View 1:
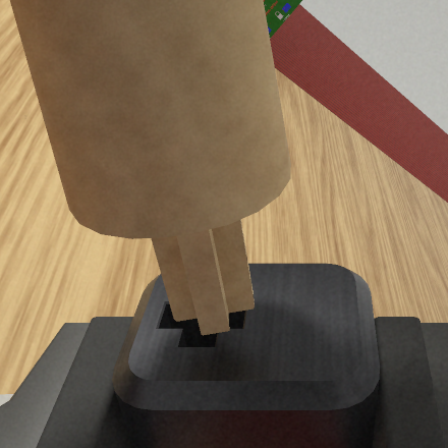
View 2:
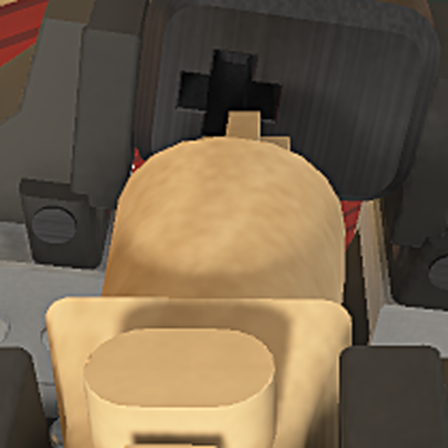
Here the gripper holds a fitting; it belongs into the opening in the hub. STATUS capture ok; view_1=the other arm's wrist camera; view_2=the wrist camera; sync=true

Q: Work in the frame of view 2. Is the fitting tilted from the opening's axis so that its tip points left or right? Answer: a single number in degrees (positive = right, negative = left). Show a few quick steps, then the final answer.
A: Tip at (246, 148)
30 mm back along its center line: (215, 363)
If it were straight, that would be at (240, 369)
The difference has a component of 24.7 px left
At about 14.32 px/mm, that's 24.7 / 14.32 = 1.7 mm
Its rear end leans asin(1.7 / 30) = 3° that way, so its tip points right
Final answer: +3

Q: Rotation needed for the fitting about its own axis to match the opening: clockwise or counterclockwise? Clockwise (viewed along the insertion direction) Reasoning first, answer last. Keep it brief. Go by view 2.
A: Across its tip, its midline runs from (204, 148) to (288, 149)
Matched to the opening, that would run from (205, 142) to (287, 155)
So it's rolled about 10° counterclockwise
Final answer: Clockwise

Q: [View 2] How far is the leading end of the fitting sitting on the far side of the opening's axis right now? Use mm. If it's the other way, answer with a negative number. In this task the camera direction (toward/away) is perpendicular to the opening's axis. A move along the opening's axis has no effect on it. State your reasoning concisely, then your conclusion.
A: View 2: tip at (246, 148), opening at (228, 97)
View 1: tip at (215, 306), opening at (203, 314)
Let g be the gap along the axis, d the offset away from view 2's camera, and s the offset to the right in view 2
s ≈ 1.9 mm
In view 2 it looks 4.7 mm out along the axis: 0.48 g + 0.88 d - 0.02 s = 4.7
In view 1 it looks 0.6 mm out along the axis: 0.73 g - 0.68 d - 0.12 s = 0.6
Solving: g = 4.1 mm, d = 3.2 mm
Final answer: +3.2

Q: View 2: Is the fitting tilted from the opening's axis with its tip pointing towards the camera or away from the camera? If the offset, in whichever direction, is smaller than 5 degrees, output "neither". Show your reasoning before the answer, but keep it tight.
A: Tip at (246, 148)
30 mm back along its center line: (215, 363)
If it were straight, that would be at (240, 369)
The difference has a component of 3.9 px towards the camera
At about 10.9 px/mm, that's 3.9 / 10.9 = 0.4 mm
Its rear end leans asin(0.4 / 30) = 1° that way, so its tip points away from the camera
Final answer: neither

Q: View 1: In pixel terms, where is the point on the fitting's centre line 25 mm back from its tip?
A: (162, 70)

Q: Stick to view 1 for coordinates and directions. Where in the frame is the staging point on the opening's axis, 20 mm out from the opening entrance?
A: (177, 156)

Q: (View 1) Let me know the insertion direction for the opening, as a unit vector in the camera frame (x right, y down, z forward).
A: [0.00, 0.82, 0.58]

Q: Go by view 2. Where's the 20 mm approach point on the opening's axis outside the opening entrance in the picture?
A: (221, 217)

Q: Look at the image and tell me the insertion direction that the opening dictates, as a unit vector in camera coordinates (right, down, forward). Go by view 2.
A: [-0.04, -0.50, 0.87]

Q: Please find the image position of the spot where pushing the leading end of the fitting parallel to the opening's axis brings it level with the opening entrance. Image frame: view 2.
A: (247, 126)

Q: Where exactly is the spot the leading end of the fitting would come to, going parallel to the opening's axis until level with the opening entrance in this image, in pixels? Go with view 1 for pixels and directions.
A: (219, 333)

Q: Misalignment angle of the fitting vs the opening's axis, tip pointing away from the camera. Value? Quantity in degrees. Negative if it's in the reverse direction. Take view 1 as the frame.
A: -1
